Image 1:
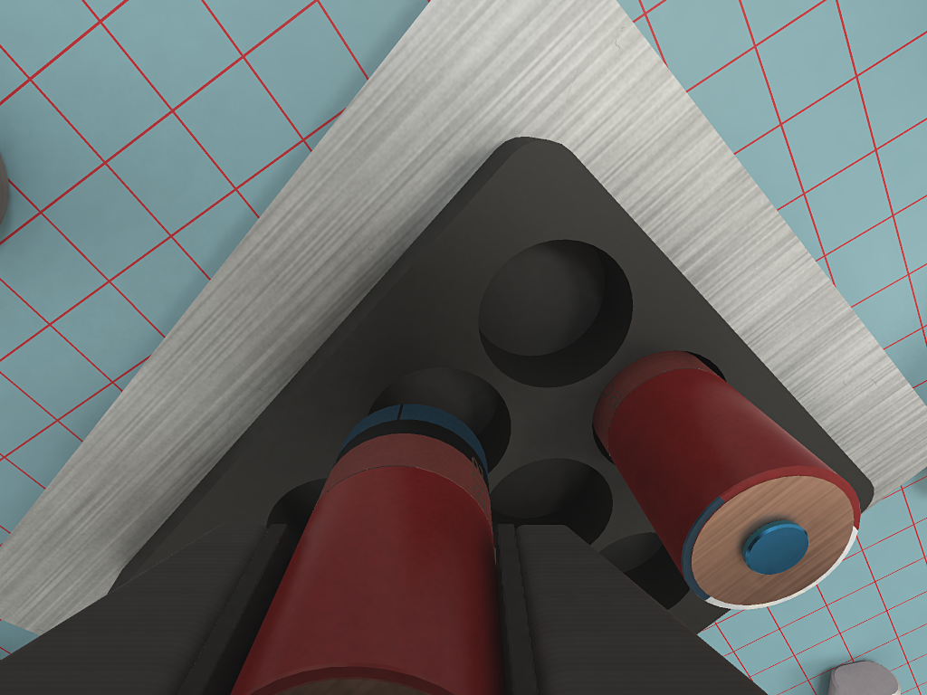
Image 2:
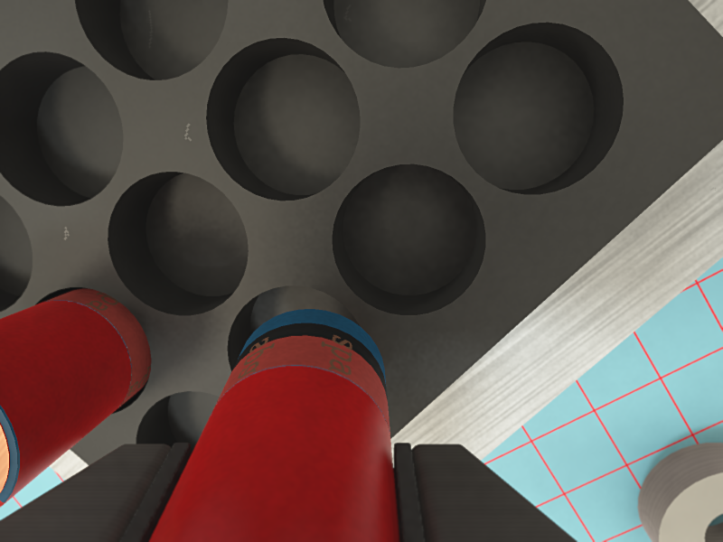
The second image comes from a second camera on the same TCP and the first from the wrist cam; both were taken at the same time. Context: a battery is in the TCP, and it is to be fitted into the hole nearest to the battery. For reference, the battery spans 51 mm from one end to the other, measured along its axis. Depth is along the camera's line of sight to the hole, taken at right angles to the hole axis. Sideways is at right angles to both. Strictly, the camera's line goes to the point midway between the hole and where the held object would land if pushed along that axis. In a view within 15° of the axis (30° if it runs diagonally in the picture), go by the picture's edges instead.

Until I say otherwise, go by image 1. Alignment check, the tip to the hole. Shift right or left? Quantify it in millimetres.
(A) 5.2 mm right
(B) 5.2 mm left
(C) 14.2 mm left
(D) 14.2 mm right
A
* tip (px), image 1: (413, 471)
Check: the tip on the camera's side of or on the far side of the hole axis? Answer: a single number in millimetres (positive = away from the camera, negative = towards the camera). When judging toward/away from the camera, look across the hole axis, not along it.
0.4
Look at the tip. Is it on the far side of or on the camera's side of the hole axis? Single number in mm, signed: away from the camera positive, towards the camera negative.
0.4
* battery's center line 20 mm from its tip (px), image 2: (298, 447)
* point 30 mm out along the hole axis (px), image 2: (249, 433)
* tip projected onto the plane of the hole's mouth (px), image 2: (322, 353)
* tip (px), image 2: (311, 376)
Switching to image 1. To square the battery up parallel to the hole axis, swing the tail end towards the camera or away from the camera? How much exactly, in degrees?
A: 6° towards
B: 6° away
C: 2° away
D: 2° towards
B
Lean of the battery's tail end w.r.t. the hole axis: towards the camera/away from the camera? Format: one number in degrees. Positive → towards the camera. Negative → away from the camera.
6
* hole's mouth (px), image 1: (439, 433)
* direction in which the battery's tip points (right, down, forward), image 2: [0.00, -0.31, 0.95]
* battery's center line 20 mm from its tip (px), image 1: (399, 547)
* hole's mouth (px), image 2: (296, 354)
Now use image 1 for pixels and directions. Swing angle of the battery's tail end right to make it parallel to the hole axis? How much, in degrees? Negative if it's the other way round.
6
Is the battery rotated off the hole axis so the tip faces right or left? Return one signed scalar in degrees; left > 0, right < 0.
-6
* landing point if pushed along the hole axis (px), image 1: (412, 437)
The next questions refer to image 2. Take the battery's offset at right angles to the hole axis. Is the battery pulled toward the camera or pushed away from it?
pulled
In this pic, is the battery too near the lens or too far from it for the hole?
Too near
